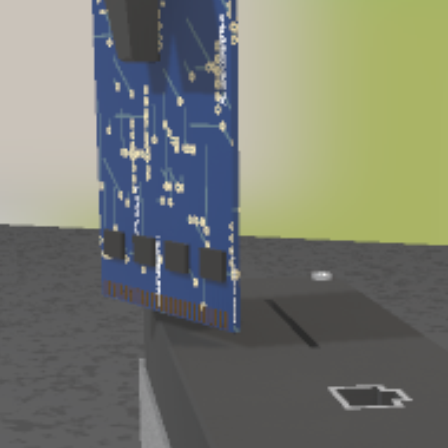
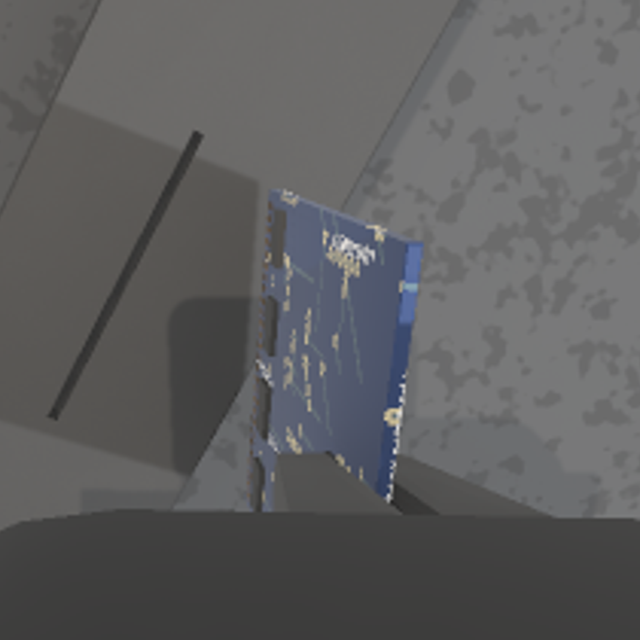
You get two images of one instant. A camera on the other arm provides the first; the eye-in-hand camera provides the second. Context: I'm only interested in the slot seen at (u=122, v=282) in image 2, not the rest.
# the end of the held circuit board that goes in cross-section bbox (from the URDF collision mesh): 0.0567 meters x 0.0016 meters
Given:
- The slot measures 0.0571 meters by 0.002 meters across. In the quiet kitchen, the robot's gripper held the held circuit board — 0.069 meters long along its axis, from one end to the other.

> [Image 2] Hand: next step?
Twist the held circuit board 25° clockwise, as seen from its rear end. Shift the held circuit board 24.5 mm to the left and 12.0 mm toward the top of the picture. Then push it straight in.
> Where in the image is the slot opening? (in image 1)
x=289, y=320
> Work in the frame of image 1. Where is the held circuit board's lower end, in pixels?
x=165, y=312
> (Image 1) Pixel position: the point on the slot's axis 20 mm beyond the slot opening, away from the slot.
x=289, y=229
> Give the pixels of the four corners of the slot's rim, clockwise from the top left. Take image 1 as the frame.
x=264, y=299, x=272, y=299, x=320, y=346, x=310, y=347
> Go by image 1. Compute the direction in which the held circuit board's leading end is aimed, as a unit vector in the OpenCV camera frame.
[0.03, 0.97, 0.24]
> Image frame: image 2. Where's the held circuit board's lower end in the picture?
x=261, y=351
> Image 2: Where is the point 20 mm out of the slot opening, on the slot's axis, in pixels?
x=124, y=304
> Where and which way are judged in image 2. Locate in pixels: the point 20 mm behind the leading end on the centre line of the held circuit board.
x=283, y=384
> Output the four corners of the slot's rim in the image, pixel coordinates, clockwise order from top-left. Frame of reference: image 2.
x=192, y=132, x=203, y=138, x=58, y=418, x=48, y=414
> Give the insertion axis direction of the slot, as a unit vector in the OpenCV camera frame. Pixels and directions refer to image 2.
[-0.02, -0.27, 0.96]
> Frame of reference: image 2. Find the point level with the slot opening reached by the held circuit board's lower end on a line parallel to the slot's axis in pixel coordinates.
x=258, y=347
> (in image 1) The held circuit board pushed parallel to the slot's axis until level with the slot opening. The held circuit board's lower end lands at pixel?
x=165, y=326
